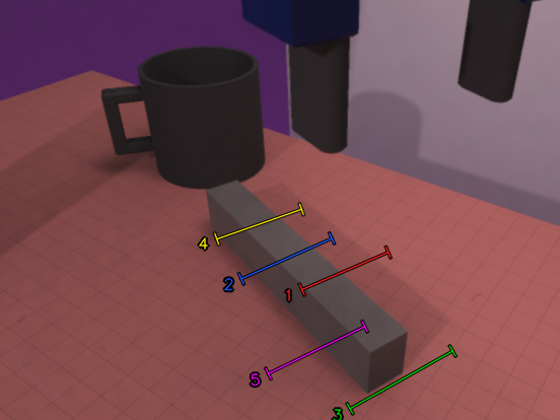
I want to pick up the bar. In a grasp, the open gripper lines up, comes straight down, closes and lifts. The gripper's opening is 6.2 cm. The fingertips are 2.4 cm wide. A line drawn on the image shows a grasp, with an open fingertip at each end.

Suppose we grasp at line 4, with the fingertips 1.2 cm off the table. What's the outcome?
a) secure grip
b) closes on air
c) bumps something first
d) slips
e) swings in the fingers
a
